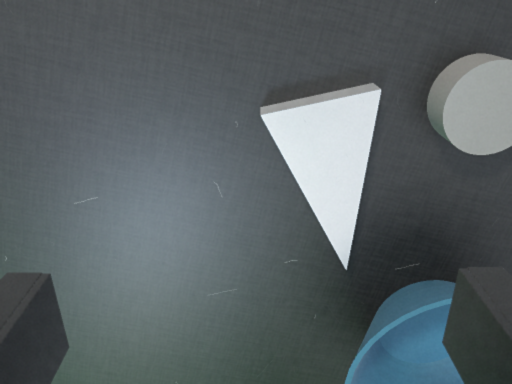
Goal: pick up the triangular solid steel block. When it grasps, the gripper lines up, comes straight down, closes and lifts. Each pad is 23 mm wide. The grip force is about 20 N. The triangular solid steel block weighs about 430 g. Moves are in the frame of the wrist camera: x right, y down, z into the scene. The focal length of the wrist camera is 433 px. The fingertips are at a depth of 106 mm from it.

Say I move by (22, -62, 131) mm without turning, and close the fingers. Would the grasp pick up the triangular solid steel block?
Yes

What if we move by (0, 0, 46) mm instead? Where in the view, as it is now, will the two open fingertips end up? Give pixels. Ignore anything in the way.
(120, 274) and (390, 271)

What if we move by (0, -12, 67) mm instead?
(136, 235) and (374, 232)

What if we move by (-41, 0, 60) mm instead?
(24, 267) and (272, 264)
